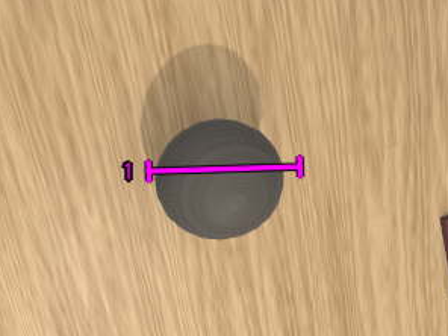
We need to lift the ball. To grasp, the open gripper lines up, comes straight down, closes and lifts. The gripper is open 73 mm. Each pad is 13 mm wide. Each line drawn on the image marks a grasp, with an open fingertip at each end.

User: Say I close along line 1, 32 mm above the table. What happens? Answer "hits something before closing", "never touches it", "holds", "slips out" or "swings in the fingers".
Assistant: holds
